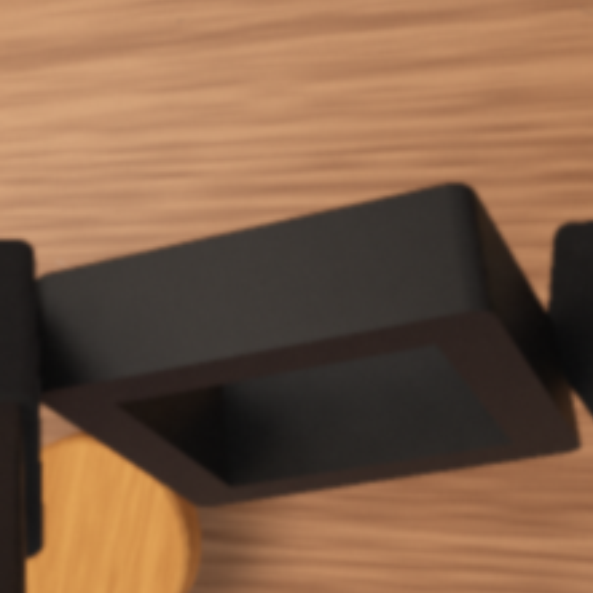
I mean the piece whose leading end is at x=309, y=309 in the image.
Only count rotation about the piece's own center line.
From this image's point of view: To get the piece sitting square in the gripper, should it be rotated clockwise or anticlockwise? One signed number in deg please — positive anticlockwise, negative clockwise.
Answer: -26.2

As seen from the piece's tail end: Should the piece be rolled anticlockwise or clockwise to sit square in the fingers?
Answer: Clockwise
